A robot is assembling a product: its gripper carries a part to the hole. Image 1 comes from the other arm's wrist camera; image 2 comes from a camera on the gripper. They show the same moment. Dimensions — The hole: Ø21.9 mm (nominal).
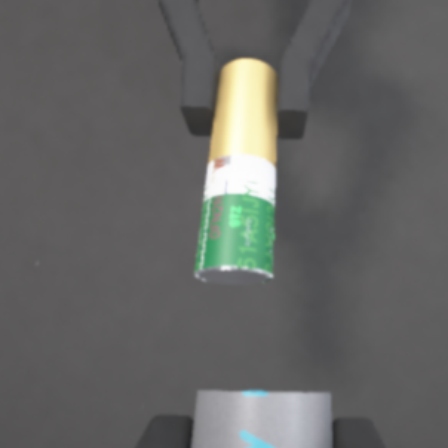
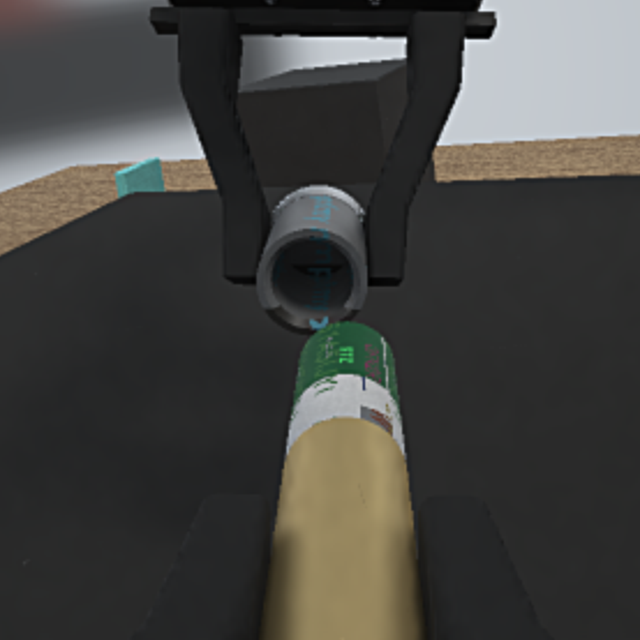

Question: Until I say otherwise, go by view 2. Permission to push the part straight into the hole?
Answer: No. Move the part 9.8 mm to the left and 6.7 mm toward the viewer. Then guide it straight in.

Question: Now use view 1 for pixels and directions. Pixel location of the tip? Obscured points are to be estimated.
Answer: (233, 277)

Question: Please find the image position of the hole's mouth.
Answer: (264, 391)

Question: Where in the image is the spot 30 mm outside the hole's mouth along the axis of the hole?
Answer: (268, 254)

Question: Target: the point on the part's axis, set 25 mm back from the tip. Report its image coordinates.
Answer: (240, 192)

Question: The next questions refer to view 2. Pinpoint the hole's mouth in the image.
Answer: (311, 282)

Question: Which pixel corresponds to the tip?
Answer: (346, 365)

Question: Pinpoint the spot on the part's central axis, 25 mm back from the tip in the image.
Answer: (345, 444)

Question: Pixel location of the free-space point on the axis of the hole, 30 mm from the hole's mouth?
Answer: (303, 344)

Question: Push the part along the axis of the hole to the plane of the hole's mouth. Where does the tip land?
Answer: (347, 310)

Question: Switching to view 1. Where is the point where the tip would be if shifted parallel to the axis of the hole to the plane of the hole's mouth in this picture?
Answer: (224, 390)
